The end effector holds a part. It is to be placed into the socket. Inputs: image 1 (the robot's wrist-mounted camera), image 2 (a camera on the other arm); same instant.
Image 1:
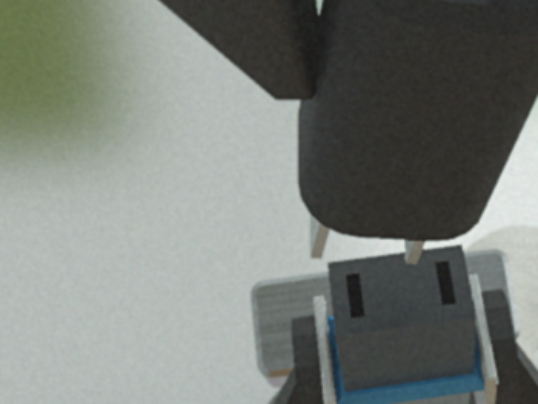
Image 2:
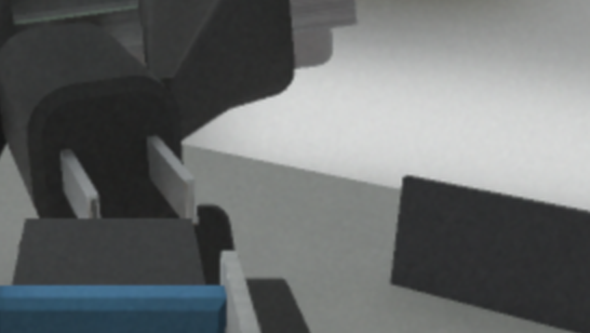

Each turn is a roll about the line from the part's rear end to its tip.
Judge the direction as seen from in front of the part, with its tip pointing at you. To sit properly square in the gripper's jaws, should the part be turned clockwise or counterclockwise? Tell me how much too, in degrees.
counterclockwise, 3°
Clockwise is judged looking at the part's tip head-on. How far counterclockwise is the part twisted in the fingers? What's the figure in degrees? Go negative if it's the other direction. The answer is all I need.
-3
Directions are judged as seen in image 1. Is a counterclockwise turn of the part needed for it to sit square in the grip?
no
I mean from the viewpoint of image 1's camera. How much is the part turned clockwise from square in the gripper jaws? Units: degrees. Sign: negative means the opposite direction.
-3
